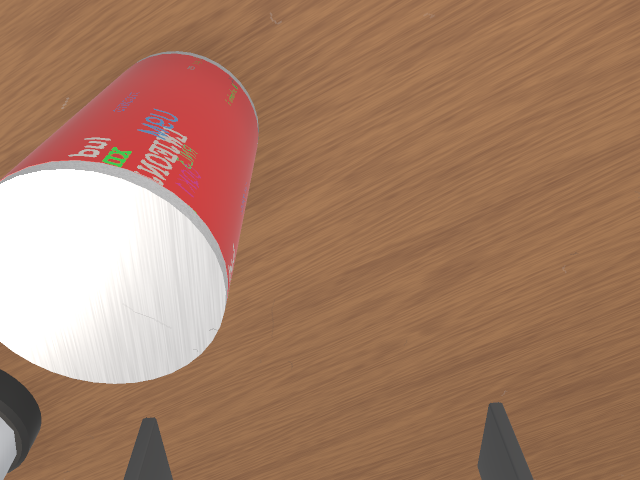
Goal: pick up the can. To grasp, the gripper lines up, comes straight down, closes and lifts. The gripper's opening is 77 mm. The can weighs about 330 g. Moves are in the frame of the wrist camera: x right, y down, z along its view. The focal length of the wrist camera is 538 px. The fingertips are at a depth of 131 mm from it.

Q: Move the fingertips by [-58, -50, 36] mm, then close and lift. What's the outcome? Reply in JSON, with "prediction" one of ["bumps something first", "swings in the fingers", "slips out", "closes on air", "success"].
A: {"prediction": "success"}

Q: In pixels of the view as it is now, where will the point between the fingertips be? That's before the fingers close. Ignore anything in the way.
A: [136, 235]

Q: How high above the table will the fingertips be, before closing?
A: 89 mm

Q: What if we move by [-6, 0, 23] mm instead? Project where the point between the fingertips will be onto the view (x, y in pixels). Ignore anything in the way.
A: [302, 411]
